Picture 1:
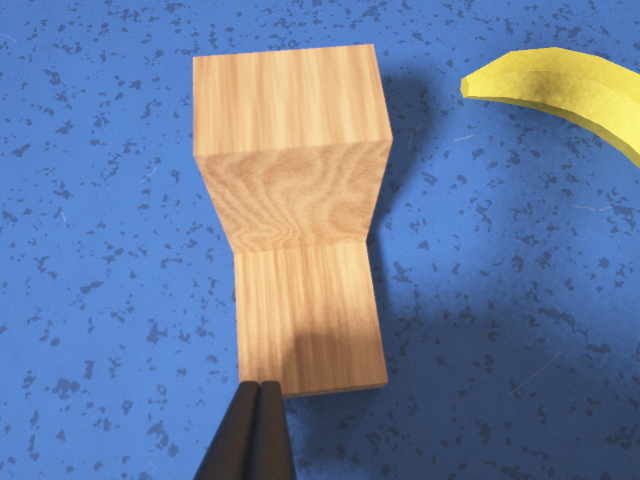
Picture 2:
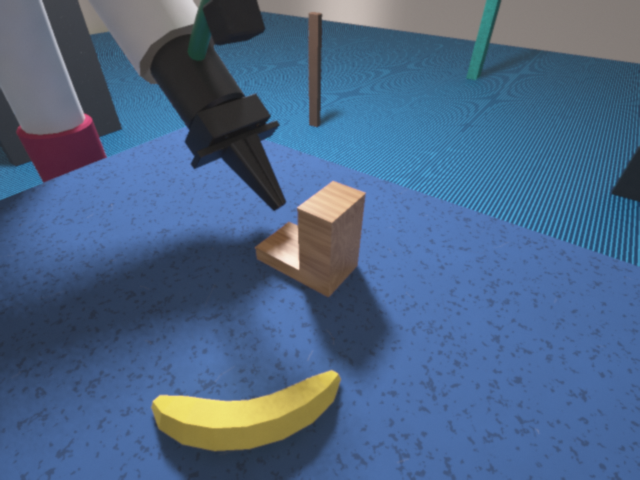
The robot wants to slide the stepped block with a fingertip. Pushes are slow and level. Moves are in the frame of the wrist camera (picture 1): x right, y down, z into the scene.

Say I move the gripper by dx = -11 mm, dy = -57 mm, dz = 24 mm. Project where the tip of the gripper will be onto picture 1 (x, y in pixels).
(237, 190)

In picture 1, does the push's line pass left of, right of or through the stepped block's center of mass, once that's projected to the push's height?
Left of it

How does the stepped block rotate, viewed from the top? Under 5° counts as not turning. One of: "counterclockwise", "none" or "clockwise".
clockwise

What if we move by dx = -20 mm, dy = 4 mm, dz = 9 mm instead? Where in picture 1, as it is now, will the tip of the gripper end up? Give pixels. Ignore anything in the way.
(194, 399)

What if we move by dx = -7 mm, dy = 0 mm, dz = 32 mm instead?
(250, 364)

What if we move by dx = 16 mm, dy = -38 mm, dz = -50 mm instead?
(323, 259)
